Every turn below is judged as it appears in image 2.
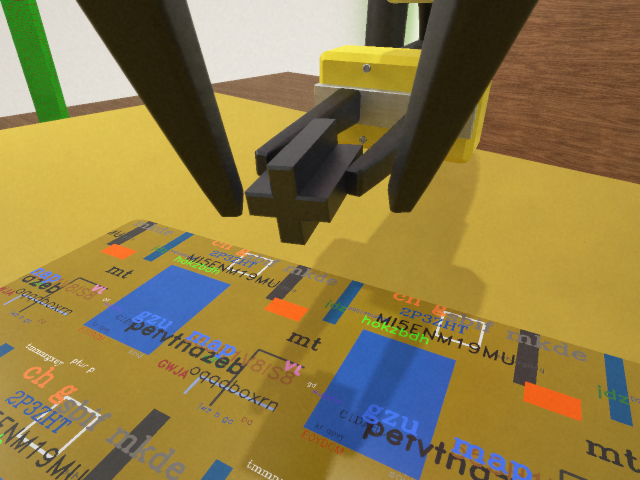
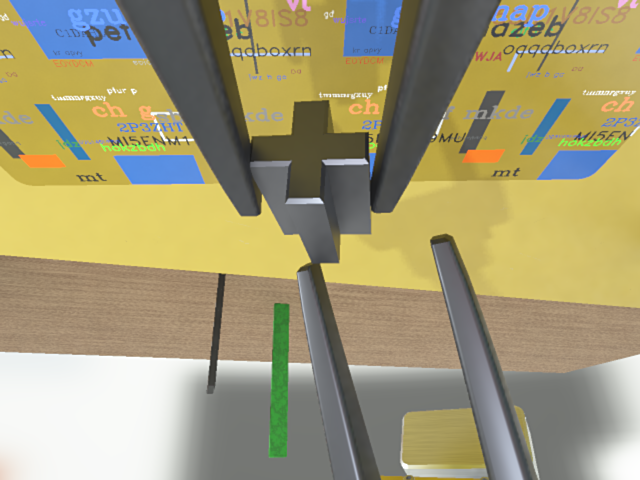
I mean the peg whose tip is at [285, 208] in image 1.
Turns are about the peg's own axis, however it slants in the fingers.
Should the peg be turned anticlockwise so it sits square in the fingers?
Yes
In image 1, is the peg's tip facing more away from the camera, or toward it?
Toward
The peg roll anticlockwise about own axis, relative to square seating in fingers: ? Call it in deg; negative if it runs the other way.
-4
